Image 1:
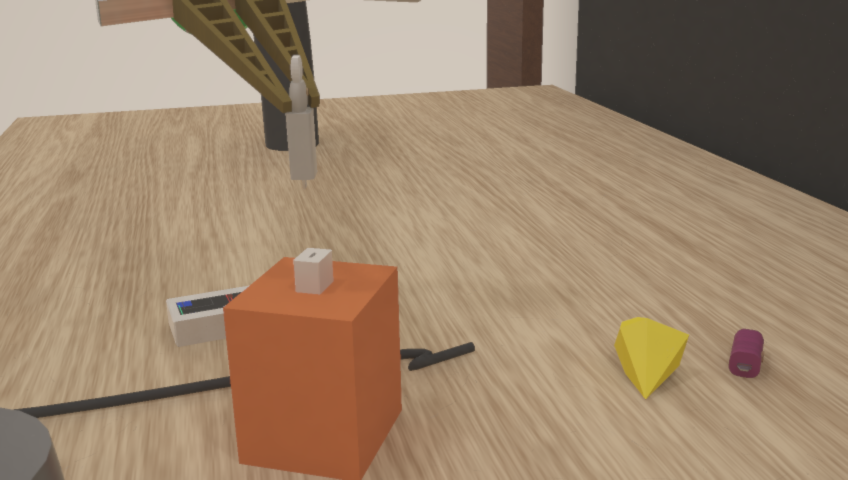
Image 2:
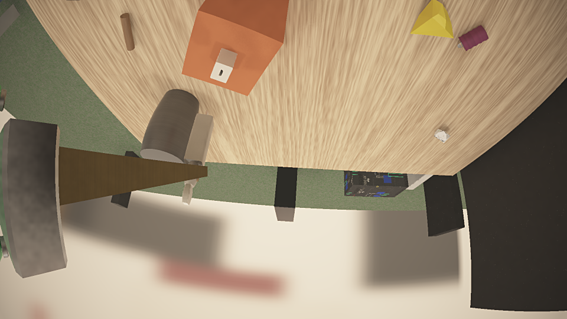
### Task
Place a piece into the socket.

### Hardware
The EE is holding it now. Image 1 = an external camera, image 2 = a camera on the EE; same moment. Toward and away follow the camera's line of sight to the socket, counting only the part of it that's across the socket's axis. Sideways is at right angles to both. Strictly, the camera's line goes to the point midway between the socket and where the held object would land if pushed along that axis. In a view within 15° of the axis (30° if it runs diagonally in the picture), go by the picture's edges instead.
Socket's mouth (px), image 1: [312, 255]
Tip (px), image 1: [305, 188]
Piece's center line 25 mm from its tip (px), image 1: [301, 131]
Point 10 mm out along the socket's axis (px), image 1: [311, 233]
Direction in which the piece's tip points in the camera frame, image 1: [0.02, 0.93, 0.36]
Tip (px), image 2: [207, 112]
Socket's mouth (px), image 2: [221, 73]
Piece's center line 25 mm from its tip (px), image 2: [197, 149]
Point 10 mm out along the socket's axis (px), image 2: [217, 83]
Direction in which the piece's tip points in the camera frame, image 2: [0.08, -0.91, 0.40]
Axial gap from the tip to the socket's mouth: 31.9 mm
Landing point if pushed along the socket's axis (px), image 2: [219, 75]
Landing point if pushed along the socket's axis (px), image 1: [309, 257]
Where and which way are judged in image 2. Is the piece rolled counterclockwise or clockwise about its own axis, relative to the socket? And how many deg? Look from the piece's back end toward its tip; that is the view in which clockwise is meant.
Unclear from this view: somewhere between 4.0 degrees counterclockwise and 42.0 degrees counterclockwise. I'd look again from closer, or from another side.
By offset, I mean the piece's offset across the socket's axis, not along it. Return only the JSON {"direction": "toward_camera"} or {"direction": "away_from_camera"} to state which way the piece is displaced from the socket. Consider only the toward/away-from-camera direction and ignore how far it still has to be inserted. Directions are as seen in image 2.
{"direction": "away_from_camera"}
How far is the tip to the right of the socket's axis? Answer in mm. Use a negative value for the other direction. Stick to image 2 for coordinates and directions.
-0.5
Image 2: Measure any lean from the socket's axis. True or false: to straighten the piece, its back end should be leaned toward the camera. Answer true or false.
true
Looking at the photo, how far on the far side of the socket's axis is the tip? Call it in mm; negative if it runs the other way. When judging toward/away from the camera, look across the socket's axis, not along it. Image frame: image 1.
-2.4
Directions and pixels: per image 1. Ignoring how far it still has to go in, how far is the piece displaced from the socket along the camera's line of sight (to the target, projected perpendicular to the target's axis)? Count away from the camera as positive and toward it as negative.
-2.4 mm
